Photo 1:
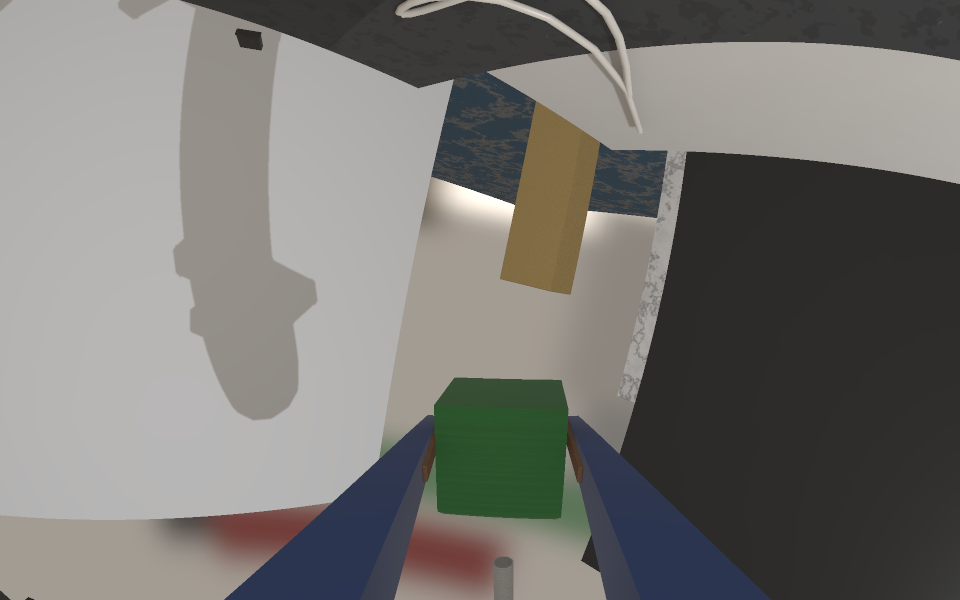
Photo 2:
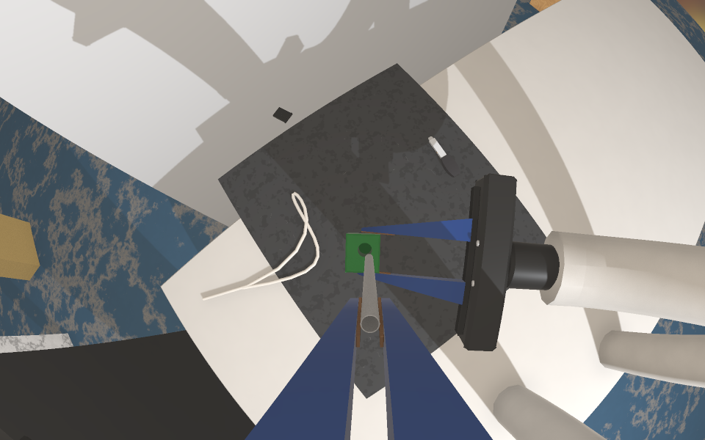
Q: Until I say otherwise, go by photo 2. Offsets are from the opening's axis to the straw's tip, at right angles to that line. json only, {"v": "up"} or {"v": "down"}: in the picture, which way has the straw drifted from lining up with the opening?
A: {"v": "down"}
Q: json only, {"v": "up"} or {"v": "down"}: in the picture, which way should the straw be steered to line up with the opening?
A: {"v": "up"}
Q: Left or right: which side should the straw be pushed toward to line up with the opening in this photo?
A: left
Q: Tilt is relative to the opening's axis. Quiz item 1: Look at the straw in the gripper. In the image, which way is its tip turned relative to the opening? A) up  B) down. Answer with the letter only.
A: A
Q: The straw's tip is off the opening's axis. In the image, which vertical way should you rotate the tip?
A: Down
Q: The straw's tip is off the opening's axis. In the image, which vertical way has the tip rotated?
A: Up
